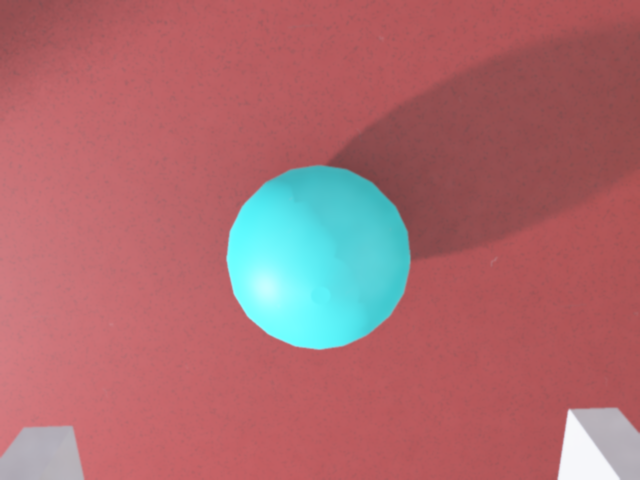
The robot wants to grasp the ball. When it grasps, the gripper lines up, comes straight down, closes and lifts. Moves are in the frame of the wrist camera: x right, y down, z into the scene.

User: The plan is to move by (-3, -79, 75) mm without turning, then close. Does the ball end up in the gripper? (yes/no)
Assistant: no

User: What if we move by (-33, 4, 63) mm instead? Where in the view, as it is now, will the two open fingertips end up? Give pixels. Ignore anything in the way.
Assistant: (66, 399) and (375, 389)

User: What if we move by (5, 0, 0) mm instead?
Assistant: (108, 470) and (586, 454)
